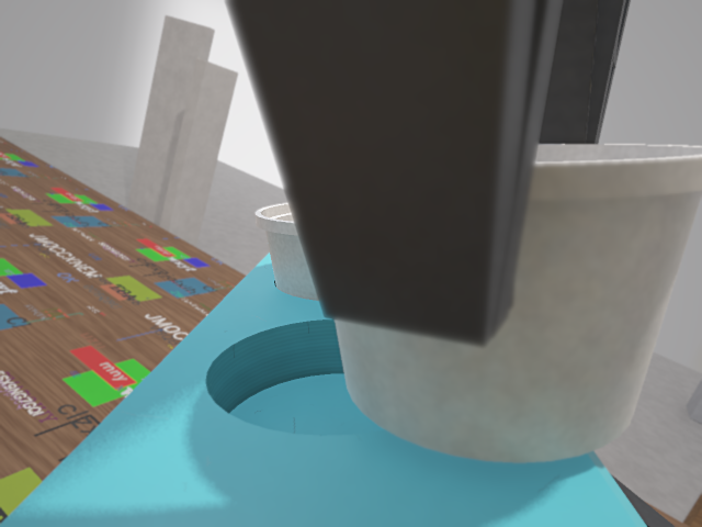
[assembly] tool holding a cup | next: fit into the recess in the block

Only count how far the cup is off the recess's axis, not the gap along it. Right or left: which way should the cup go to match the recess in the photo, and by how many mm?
Left, 15.8 mm

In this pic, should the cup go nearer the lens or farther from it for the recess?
Farther

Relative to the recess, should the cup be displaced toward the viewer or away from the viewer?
Away from the viewer
